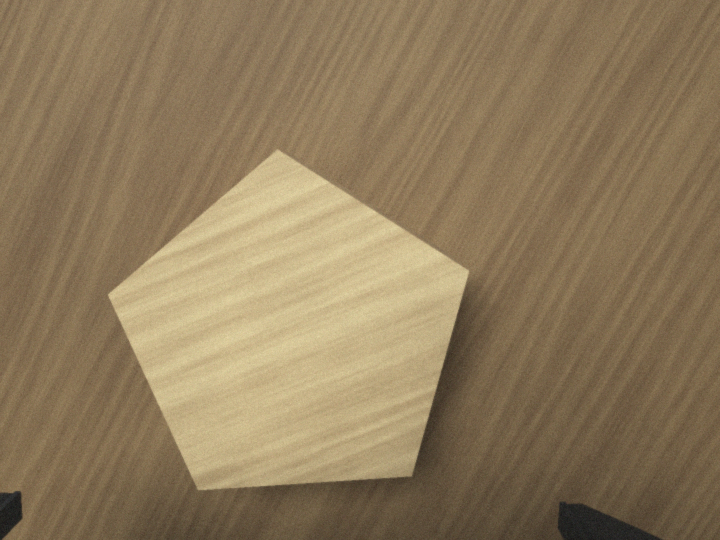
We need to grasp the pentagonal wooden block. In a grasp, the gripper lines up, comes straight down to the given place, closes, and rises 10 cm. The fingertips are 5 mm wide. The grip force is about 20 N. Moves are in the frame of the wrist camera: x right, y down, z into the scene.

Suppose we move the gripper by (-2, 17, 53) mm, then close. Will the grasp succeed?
No

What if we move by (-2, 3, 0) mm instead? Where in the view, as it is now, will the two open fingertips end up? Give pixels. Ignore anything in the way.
(13, 522) and (549, 532)

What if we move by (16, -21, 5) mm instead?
(119, 385) and (632, 395)
